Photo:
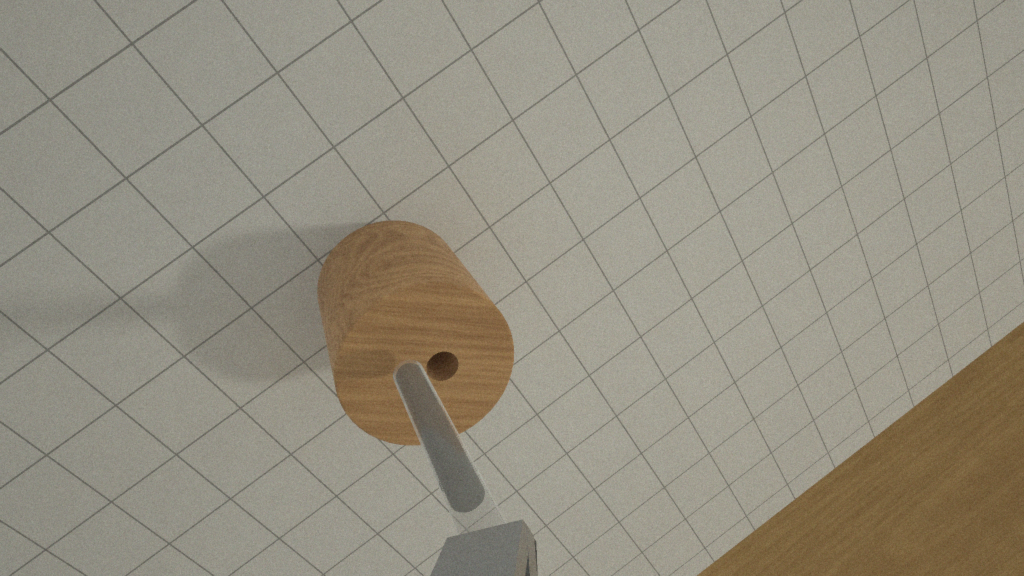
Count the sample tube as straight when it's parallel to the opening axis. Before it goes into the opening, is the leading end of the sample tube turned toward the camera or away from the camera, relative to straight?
away
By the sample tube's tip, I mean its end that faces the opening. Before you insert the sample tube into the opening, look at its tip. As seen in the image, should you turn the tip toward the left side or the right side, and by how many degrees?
The right side, 1.7 degrees
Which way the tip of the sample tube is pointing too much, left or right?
It points too much to the left.
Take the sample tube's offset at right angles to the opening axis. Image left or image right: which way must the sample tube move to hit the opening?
Image right
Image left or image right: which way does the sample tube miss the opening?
Image left
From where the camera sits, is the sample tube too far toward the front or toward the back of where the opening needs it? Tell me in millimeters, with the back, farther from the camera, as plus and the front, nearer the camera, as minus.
-7.2 mm
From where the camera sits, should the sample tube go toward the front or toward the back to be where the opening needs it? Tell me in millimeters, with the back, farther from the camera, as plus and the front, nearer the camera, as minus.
+7.2 mm
